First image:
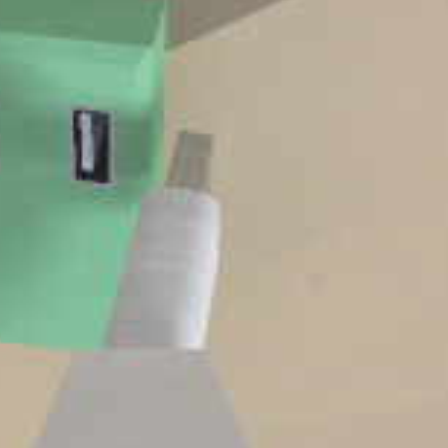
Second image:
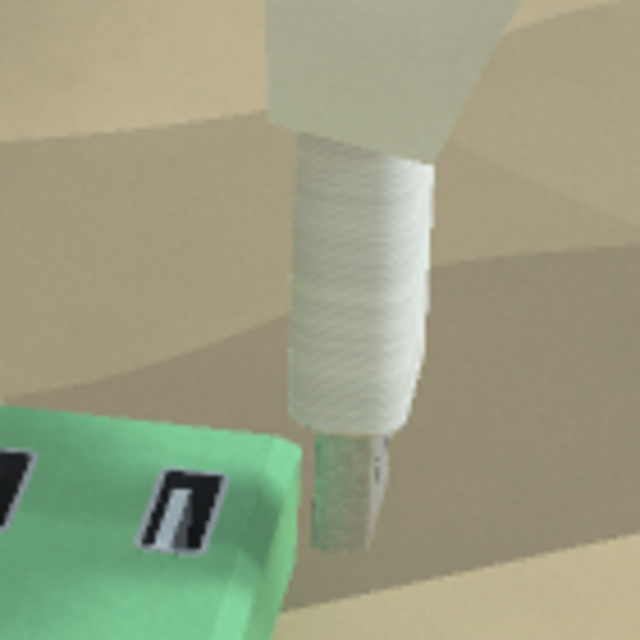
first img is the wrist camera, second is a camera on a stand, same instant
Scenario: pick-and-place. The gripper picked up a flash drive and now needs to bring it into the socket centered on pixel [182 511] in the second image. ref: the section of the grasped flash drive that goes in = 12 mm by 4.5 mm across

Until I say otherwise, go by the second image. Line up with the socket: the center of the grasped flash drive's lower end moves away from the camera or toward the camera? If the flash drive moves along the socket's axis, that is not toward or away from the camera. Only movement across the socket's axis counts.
away
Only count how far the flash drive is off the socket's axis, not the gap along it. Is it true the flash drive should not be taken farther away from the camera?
No
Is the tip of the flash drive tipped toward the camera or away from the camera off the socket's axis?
away
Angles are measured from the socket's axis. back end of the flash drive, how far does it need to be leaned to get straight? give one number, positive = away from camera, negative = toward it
+2°
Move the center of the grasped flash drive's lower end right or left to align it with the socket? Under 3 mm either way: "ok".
left
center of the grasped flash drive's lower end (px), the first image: (195, 166)
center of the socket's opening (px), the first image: (92, 146)
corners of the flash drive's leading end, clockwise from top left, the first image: (178, 129), (214, 133), (210, 201), (177, 197)
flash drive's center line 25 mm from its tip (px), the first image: (161, 315)
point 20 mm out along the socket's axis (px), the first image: (57, 254)
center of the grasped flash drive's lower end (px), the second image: (350, 513)
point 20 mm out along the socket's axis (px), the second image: (190, 294)
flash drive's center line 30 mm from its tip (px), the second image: (364, 185)
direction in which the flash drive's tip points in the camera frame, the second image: [0.00, 0.77, 0.64]
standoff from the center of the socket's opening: 2 mm
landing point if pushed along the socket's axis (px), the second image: (349, 529)
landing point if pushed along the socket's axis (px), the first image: (196, 158)
